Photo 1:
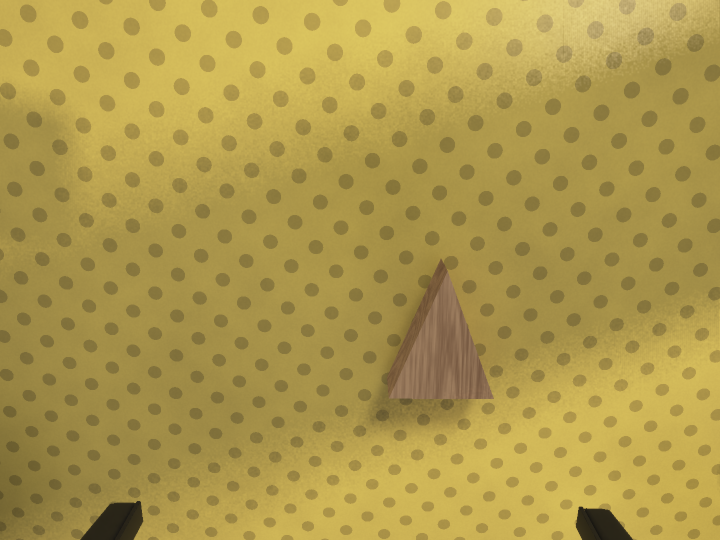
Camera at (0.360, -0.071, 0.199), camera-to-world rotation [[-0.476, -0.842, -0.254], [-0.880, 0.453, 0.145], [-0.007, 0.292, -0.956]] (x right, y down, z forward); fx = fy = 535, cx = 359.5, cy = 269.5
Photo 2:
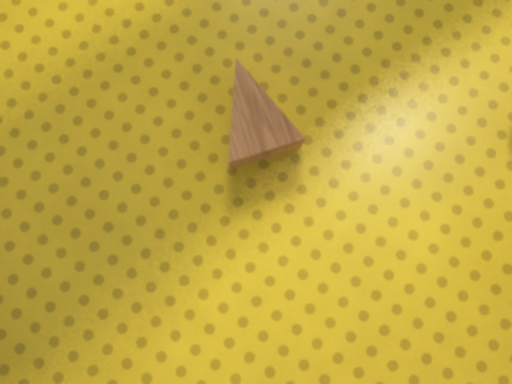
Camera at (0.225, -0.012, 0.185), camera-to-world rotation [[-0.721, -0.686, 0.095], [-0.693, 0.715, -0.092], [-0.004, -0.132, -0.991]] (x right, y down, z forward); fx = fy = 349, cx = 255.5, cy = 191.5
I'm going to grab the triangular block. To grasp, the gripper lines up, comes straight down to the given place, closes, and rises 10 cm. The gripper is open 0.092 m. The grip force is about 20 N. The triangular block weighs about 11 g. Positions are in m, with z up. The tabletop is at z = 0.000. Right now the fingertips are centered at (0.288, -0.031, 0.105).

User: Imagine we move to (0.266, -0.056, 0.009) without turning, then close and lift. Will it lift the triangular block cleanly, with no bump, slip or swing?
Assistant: Yes

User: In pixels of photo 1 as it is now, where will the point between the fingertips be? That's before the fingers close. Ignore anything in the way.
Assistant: (445, 349)

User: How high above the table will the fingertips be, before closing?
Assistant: 0.009 m

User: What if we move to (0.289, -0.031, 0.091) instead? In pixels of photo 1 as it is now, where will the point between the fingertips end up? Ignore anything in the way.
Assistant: (357, 466)

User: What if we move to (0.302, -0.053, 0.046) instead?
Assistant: (403, 310)

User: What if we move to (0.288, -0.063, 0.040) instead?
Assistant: (449, 326)

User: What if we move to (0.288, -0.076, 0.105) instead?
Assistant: (559, 425)

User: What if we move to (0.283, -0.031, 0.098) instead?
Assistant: (369, 504)
